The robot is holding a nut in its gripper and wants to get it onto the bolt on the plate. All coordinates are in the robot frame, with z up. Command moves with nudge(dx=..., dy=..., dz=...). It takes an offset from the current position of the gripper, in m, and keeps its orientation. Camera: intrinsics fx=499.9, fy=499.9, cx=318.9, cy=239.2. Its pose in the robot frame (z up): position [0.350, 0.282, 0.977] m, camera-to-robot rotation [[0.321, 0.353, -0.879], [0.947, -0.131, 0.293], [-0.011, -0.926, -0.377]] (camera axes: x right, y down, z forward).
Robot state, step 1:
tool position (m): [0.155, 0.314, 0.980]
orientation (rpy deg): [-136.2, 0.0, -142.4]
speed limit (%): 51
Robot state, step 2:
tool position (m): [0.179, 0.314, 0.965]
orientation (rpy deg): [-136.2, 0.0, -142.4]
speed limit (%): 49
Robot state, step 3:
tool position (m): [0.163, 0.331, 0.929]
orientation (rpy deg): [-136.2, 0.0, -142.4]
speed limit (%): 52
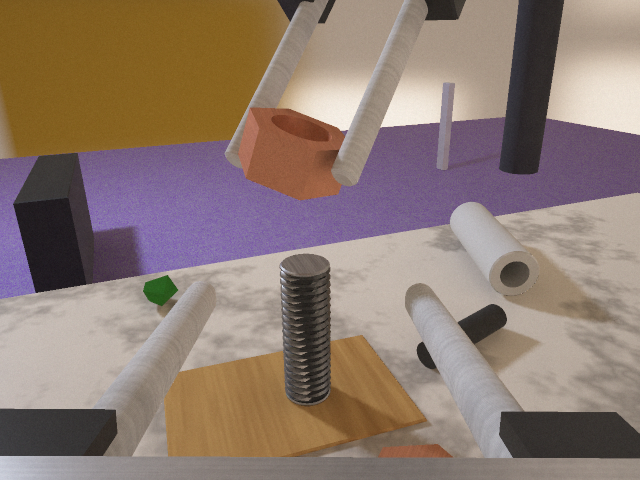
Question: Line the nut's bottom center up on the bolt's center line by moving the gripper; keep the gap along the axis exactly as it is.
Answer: nudge(dx=-0.008, dy=0.009, dz=0.000)
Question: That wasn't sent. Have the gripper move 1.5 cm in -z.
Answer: nudge(dx=0.000, dy=0.000, dz=-0.015)
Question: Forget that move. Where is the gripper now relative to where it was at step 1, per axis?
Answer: [0.008, 0.017, -0.051]
